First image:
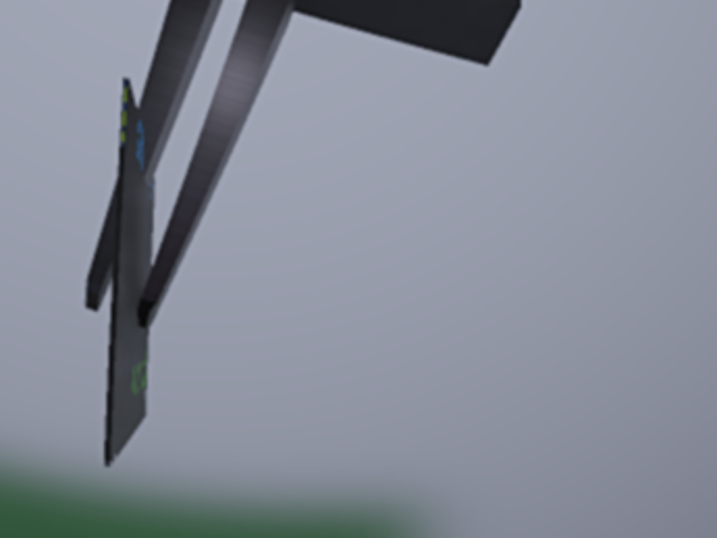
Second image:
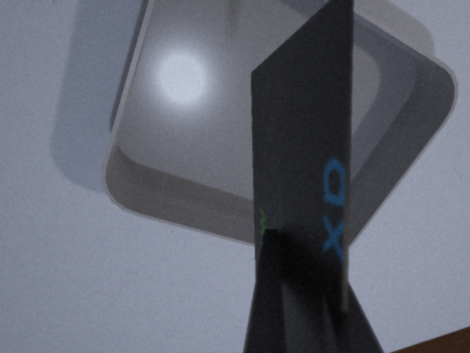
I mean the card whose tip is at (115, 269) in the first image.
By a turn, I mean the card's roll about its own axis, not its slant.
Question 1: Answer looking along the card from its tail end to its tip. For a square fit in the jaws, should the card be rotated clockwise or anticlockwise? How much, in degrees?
Anticlockwise, 16°
